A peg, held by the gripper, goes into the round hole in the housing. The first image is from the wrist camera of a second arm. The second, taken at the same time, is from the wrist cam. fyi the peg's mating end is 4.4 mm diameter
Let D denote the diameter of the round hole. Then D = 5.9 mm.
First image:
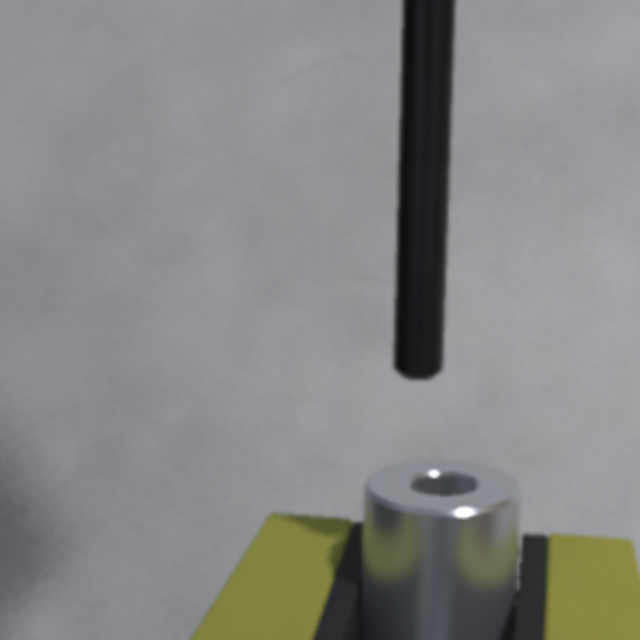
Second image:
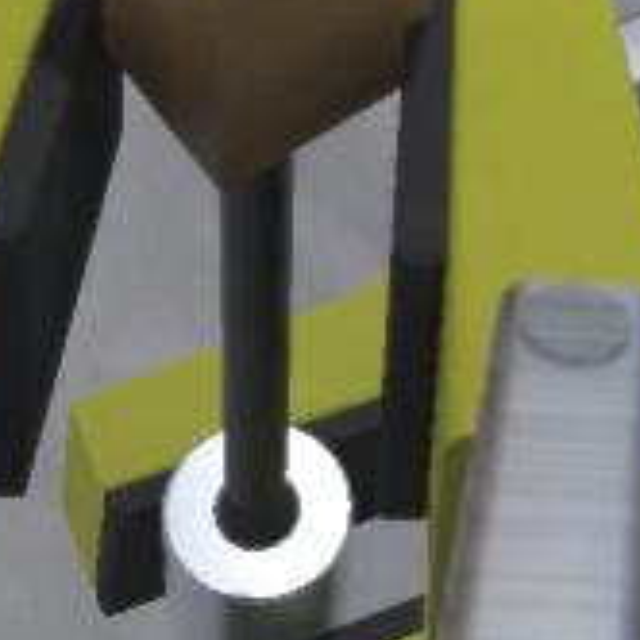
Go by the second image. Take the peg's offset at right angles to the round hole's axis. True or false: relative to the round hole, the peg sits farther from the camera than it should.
False
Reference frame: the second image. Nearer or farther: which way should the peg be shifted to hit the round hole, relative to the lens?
Farther
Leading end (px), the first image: [417, 376]
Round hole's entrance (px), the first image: [443, 483]
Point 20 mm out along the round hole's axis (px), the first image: [451, 259]
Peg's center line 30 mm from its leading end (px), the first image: [428, 22]
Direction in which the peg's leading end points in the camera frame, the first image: [-0.05, 0.97, 0.24]
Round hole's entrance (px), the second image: [257, 508]
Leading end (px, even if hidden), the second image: [255, 483]
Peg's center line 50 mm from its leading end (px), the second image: [256, 30]
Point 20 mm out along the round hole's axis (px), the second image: [258, 363]
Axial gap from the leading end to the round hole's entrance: 9.3 mm
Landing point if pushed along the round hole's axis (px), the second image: [255, 547]
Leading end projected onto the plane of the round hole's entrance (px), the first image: [414, 477]
